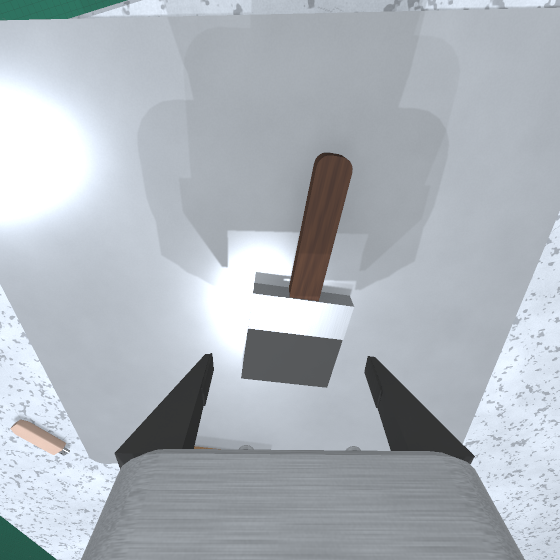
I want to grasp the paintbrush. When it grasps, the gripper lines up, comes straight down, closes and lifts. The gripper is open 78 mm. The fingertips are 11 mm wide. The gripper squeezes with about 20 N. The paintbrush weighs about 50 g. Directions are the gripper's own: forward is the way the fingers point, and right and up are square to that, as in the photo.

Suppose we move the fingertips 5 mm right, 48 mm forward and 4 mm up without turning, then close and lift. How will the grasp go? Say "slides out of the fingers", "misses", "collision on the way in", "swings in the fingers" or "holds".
holds

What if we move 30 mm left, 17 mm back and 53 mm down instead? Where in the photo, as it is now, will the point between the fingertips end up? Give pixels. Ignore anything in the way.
[231, 458]

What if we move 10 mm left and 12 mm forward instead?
[270, 346]
